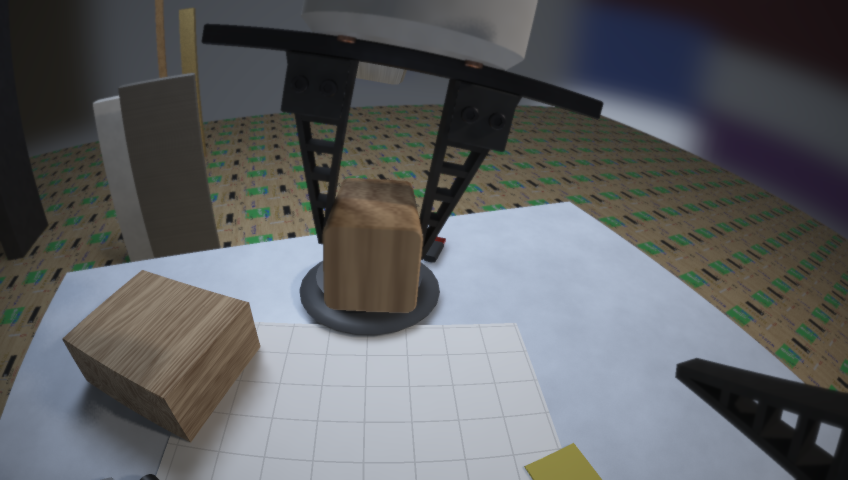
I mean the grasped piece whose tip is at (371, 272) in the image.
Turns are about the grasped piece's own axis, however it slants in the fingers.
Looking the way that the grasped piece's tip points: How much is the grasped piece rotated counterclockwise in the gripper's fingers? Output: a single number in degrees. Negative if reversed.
-7
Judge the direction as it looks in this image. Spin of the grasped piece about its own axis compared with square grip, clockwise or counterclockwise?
Counterclockwise
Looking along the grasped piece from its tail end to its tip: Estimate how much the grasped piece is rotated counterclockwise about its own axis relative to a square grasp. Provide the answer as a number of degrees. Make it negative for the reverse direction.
-7
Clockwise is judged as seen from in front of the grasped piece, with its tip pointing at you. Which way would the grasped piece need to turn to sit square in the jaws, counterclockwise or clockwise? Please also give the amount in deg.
Clockwise, 7°
